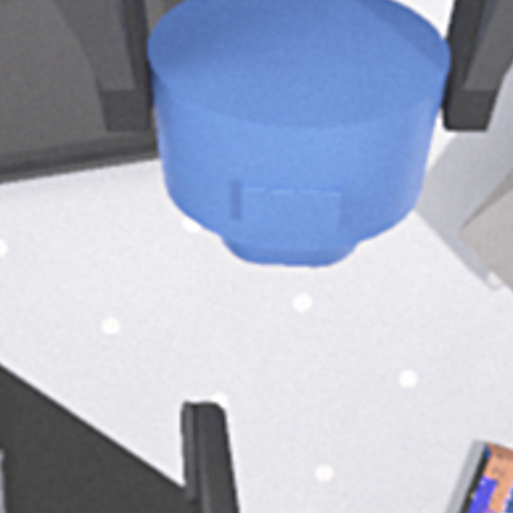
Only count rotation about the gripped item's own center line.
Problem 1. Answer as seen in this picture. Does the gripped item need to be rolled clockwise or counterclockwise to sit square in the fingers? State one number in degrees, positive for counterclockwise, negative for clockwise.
4

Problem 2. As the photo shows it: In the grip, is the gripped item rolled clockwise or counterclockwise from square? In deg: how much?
4 degrees clockwise

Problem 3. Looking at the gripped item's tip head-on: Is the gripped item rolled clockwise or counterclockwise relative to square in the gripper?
counterclockwise

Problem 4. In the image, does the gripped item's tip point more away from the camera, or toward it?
away
